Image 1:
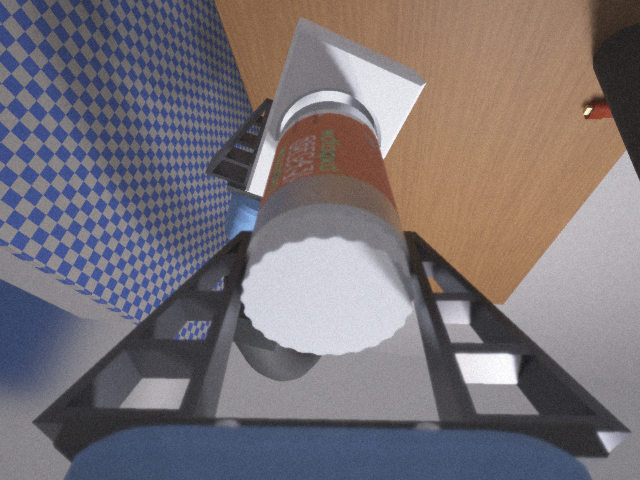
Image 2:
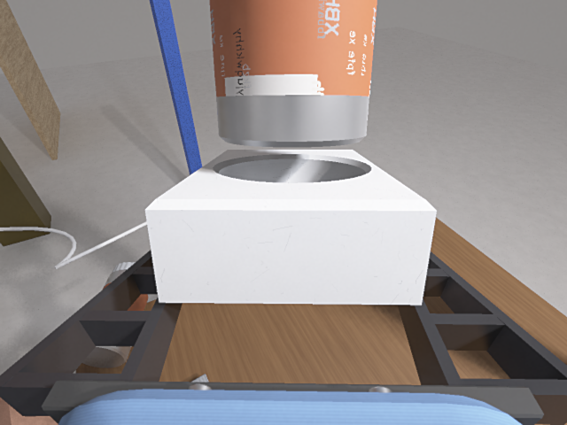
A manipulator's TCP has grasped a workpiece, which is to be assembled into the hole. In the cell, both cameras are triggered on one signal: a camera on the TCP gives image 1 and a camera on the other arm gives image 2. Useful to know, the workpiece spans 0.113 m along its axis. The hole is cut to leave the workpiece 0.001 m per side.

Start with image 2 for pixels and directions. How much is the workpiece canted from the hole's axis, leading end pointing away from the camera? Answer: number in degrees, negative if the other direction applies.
0

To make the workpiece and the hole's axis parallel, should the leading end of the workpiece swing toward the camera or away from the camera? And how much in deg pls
0°

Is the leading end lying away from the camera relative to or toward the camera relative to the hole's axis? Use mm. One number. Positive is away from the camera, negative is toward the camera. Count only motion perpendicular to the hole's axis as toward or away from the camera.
0.0
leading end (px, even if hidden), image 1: x=328, y=150
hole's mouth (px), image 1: x=328, y=143
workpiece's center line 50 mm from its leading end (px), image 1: x=327, y=197
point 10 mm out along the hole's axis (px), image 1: x=328, y=150
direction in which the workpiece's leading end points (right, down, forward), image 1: [0.02, -0.62, 0.79]
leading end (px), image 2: x=292, y=139
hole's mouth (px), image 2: x=291, y=165
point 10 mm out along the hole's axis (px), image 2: x=292, y=139
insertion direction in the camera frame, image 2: [0.00, 0.95, 0.32]
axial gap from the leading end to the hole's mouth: 10.0 mm
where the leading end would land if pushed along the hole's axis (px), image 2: x=291, y=165
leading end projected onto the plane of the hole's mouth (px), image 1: x=328, y=143
